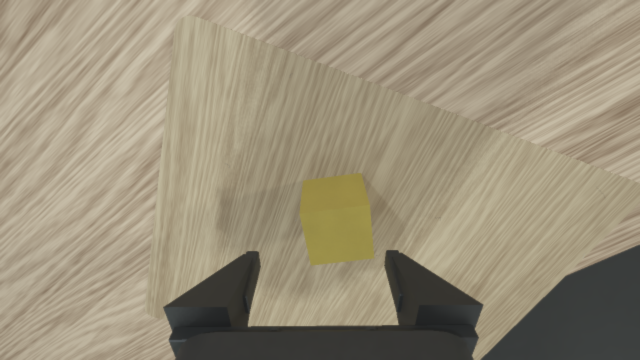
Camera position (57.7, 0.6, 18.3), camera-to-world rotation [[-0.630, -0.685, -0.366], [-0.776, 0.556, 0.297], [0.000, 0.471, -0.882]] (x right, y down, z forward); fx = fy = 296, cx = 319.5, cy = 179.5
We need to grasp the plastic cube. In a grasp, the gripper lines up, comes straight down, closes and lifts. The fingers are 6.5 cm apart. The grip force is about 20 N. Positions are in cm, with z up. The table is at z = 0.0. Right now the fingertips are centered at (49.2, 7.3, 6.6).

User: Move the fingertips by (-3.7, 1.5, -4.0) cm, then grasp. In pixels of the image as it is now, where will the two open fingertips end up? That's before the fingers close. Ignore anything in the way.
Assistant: (291, 259) and (384, 258)

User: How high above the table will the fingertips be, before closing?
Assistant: 2.6 cm

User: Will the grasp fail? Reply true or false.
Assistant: true
